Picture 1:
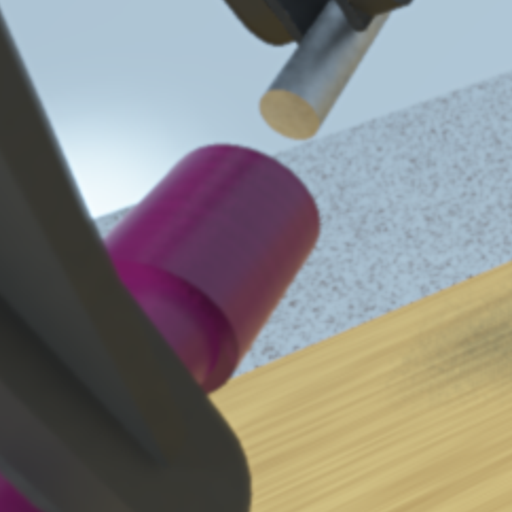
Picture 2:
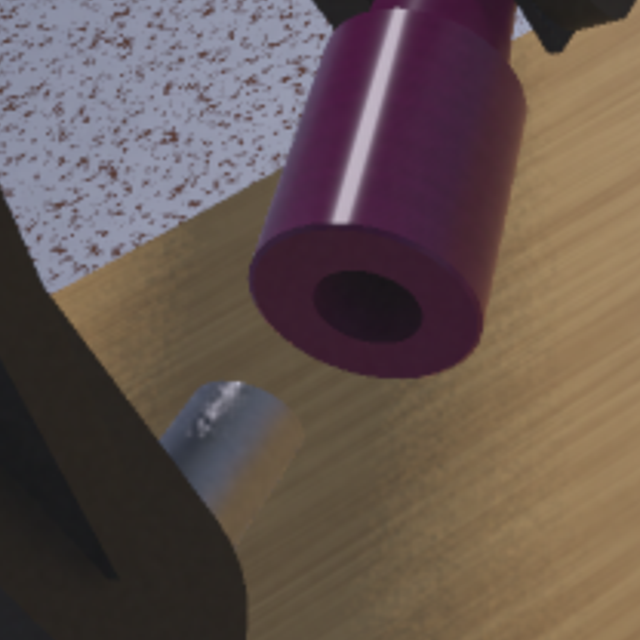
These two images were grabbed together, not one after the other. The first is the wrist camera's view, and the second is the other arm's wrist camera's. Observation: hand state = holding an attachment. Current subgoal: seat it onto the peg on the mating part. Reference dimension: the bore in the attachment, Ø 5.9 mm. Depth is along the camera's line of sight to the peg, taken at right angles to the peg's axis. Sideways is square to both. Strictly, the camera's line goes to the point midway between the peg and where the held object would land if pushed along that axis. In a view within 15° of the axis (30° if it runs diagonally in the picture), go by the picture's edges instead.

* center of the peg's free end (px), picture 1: [289, 115]
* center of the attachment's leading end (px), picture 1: [247, 207]
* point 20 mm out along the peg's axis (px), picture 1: [211, 232]
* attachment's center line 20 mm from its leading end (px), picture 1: [163, 313]
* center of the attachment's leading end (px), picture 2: [368, 307]
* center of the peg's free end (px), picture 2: [248, 420]
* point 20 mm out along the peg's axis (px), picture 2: [384, 226]
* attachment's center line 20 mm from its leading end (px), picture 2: [420, 116]
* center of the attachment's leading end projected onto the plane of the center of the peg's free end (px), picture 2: [277, 444]
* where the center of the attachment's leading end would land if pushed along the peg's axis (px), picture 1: [295, 132]
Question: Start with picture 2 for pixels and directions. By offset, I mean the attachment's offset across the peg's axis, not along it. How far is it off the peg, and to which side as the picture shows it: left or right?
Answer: 2 mm to the right
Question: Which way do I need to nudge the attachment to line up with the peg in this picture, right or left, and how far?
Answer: Left, 2 mm
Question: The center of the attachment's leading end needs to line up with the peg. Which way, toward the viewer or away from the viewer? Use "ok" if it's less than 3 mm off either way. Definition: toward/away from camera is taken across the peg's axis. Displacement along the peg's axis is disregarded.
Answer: ok
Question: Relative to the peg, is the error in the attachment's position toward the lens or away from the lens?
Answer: Away from the lens
